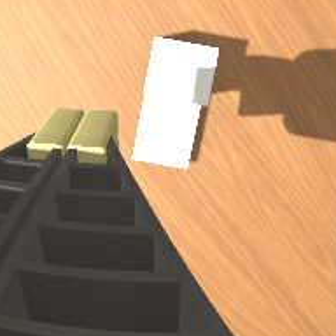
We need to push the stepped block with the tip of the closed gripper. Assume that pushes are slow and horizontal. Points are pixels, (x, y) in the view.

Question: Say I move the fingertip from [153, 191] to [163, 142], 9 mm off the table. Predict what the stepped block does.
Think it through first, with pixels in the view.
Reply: In the view, it goes mostly up.
The center of mass is at [175, 88].
The push's line passes through the center of mass.
Pushing up, through the center of mass, slides it with almost no turn.
Answer: It slides along with almost no turn.
